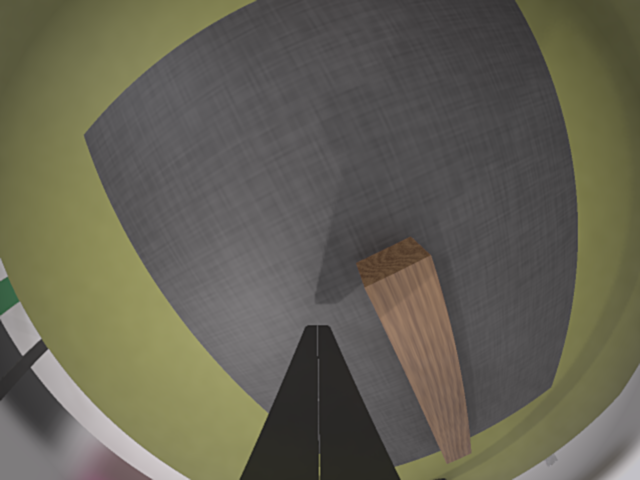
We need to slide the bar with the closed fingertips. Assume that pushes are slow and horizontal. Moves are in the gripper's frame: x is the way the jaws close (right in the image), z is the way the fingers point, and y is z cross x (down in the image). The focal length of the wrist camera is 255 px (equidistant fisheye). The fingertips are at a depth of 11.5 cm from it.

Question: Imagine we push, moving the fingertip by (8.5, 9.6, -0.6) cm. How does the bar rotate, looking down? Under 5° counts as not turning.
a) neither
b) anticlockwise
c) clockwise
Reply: a

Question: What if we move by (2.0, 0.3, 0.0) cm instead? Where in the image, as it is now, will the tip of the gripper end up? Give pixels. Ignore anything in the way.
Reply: (359, 331)

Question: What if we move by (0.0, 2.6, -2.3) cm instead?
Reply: (318, 398)

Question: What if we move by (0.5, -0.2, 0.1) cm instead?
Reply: (329, 323)

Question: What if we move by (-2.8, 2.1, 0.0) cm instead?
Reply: (264, 355)
